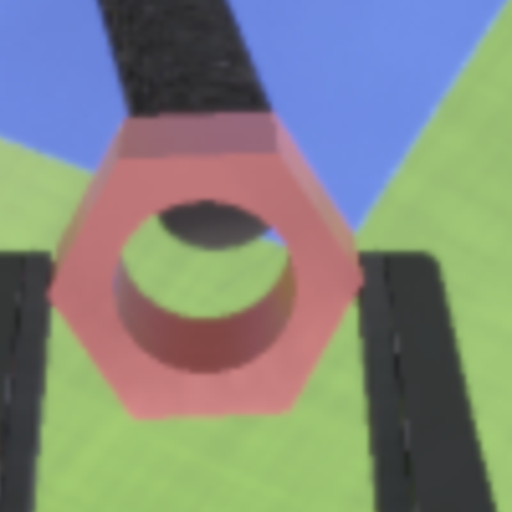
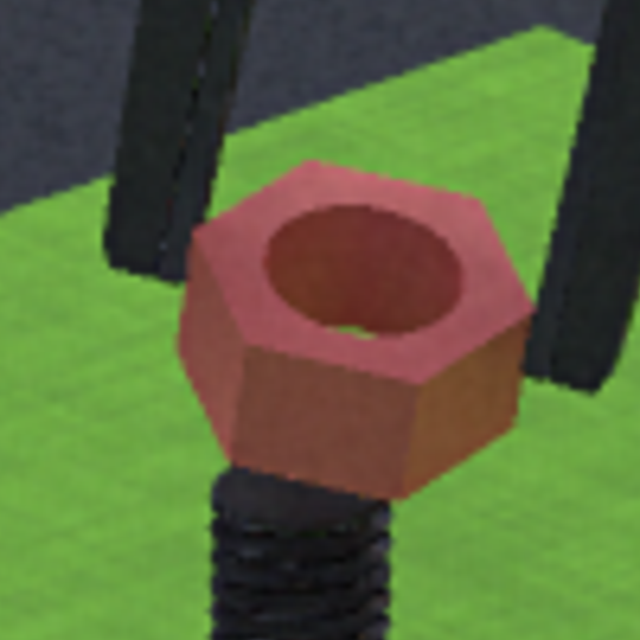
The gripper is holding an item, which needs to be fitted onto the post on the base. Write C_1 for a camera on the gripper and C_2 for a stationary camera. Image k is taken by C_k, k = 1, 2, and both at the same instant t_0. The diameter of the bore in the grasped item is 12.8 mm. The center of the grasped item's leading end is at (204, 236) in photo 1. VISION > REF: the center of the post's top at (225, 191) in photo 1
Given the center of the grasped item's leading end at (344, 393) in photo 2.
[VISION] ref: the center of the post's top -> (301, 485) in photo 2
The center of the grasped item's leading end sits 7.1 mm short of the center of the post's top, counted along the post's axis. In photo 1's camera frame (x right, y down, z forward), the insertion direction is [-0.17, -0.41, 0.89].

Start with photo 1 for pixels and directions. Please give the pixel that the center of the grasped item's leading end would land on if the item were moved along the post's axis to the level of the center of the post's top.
(188, 185)

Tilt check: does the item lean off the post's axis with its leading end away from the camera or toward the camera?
Away

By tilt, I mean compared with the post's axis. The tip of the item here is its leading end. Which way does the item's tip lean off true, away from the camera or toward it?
Away

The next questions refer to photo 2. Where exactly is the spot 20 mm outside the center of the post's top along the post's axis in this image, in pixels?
(304, 195)

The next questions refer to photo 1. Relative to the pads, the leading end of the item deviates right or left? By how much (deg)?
0.0 degrees

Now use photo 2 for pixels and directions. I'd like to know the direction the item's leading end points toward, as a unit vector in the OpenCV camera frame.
[-0.13, 0.71, 0.69]

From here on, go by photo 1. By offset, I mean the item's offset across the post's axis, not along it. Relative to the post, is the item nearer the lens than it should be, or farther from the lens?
Nearer

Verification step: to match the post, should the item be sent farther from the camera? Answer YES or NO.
YES

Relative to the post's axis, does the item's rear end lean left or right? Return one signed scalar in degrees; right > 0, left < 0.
-5.6

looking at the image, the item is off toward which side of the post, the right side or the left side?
the left side

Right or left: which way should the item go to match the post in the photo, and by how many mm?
Right, 2.5 mm

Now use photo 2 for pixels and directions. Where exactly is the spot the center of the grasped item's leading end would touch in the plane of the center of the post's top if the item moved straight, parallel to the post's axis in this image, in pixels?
(342, 495)

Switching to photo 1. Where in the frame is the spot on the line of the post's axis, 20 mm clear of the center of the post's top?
(278, 349)
